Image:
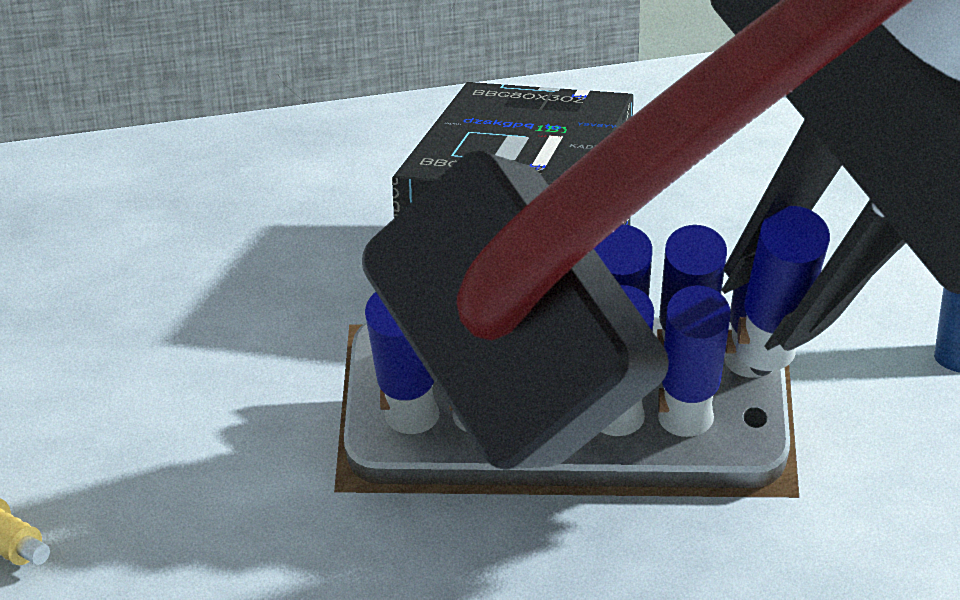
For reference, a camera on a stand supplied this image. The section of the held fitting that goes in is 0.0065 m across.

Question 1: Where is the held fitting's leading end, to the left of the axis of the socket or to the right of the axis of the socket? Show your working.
Tip at (761, 365), socket at (755, 417)
Gap along the axis ≈ 30.2 mm
Pushed straight in, it lands at (751, 420)
Its miss has a component of 3.4 px to the left
Scale that way ≈ 3.52 px/mm
Offset = 3.4 / 3.52 = 1.0 mm
Answer: Left
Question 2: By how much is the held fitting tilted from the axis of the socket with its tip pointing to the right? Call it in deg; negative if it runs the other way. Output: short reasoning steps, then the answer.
Tip at (761, 365)
50 mm back along its center line: (786, 267)
If it were straight, that would be at (781, 261)
The difference has a component of 6.6 px to the right
At about 4.09 px/mm, that's 6.6 / 4.09 = 1.6 mm
Its rear end leans asin(1.6 / 50) = 2° that way, so its tip points to the left
Answer: -2
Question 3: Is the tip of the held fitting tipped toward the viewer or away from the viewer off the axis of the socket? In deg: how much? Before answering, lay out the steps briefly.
Tip at (761, 365)
50 mm back along its center line: (786, 267)
If it were straight, that would be at (781, 261)
The difference has a component of 4.3 px toward the viewer
At about 3.3 px/mm, that's 4.3 / 3.3 = 1.3 mm
Its rear end leans asin(1.3 / 50) = 1° that way, so its tip points away from the viewer
Answer: Away, 1 degree
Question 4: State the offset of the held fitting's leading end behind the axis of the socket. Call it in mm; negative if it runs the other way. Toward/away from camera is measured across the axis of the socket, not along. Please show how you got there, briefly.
Tip at (761, 365), socket at (755, 417)
Gap along the axis ≈ 30.2 mm
Pushed straight in, it lands at (751, 420)
Its miss has a component of 3.7 px toward the viewer
Scale that way ≈ 3.01 px/mm
Offset = 3.7 / 3.01 = 1.2 mm
Answer: -1.2
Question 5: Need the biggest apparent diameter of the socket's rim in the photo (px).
24 px
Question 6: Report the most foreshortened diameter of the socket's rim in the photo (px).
20 px
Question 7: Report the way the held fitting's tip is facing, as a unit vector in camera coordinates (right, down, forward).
[0.02, 0.52, 0.85]
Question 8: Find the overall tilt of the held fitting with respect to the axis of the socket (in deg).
2 degrees
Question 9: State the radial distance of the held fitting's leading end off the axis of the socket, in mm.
1.6 mm
